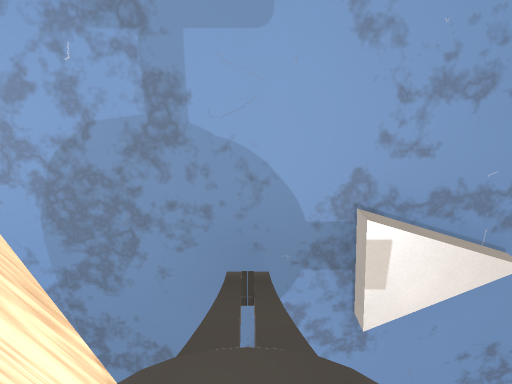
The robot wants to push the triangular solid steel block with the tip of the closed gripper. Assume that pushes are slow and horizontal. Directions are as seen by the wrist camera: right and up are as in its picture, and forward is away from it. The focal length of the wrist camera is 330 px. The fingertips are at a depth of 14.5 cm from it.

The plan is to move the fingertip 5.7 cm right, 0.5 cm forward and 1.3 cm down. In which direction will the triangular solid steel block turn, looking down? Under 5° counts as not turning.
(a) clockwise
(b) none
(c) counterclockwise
c

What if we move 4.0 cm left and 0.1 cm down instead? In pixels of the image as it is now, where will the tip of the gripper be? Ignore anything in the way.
(156, 278)

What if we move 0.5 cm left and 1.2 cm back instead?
(235, 282)
